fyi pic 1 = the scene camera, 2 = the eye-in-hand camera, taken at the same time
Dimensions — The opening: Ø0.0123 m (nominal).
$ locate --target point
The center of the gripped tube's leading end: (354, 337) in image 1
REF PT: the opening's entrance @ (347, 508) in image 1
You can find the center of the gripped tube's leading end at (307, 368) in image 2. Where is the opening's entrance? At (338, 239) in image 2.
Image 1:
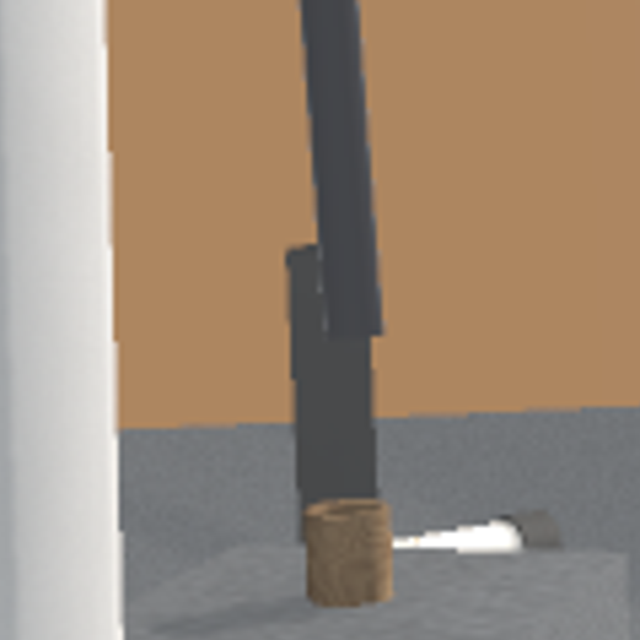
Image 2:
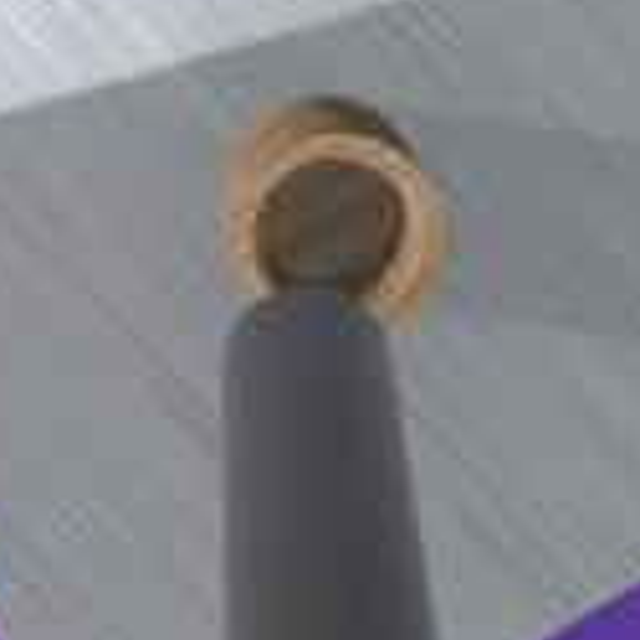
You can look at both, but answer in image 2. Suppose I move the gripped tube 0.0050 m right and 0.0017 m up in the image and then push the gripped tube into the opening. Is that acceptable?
No. Swing the gripped tube's tail end 3 deg right and 7 deg up in the image, pivoting on its tip. Then make that move, and guide it straight in.
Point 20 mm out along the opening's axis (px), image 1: (342, 407)
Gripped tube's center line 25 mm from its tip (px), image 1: (345, 211)
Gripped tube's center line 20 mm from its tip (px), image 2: (317, 488)
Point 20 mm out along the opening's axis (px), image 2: (362, 298)
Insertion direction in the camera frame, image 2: [-0.05, -0.13, 0.99]
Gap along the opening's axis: 0.0330 m
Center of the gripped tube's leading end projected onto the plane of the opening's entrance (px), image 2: (274, 261)
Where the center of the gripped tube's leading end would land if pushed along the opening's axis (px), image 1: (362, 502)
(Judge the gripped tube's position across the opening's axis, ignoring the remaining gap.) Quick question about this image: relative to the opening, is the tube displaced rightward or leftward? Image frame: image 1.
It's displaced rightward.
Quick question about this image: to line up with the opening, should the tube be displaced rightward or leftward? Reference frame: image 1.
It should be displaced leftward.
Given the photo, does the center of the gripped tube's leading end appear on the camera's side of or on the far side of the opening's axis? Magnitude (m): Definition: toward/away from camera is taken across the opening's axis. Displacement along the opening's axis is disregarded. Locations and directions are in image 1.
0.0043 m to the far side
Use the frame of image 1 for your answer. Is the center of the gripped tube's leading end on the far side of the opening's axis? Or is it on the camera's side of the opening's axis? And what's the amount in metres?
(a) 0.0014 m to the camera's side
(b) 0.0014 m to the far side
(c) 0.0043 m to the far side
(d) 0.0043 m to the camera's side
c
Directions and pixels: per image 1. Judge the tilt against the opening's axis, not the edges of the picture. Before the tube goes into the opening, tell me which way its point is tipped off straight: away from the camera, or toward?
Toward
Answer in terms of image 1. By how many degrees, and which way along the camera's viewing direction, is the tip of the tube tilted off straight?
7° toward the camera
